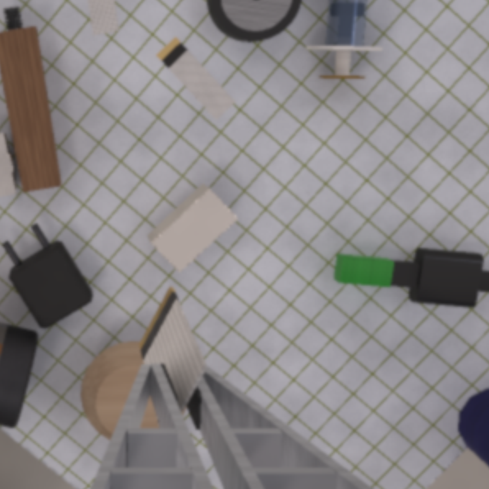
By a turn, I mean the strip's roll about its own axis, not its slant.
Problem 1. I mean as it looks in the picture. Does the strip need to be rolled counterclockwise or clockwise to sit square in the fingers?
counterclockwise
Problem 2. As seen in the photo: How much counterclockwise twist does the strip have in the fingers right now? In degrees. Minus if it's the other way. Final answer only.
-25.6
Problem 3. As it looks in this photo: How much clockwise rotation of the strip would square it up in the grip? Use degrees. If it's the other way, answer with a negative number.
-25.6
